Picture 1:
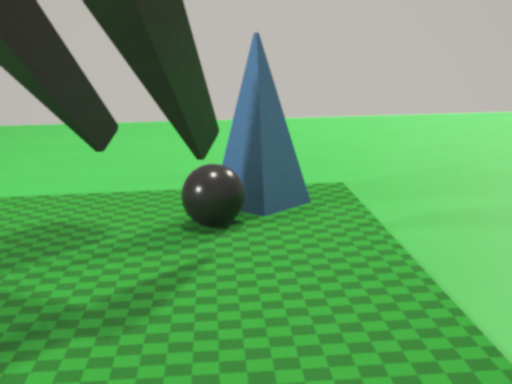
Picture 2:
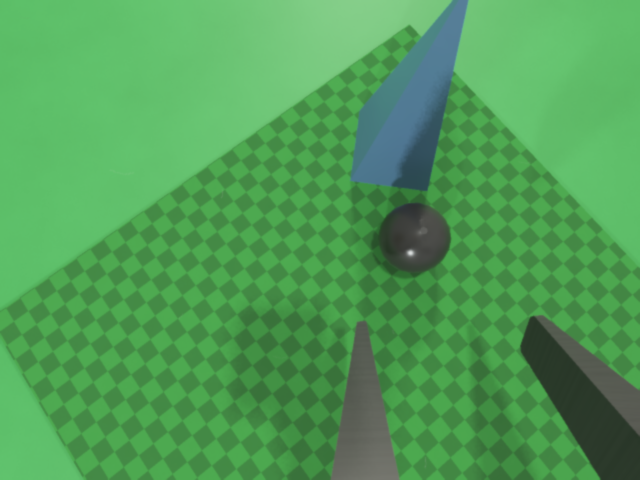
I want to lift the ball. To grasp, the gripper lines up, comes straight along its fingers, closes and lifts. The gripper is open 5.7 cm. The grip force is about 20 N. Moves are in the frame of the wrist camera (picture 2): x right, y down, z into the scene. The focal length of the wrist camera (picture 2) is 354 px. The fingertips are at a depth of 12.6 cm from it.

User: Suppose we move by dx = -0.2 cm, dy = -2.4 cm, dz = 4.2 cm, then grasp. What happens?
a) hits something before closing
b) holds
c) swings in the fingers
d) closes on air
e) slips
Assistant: b

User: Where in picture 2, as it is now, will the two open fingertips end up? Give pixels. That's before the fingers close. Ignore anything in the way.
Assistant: [349, 262] and [469, 258]

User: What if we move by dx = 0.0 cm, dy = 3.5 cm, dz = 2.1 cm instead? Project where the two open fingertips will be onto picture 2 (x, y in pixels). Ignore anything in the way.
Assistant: [358, 407] and [495, 402]

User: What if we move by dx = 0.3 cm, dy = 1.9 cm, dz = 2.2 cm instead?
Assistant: [365, 368] and [501, 363]
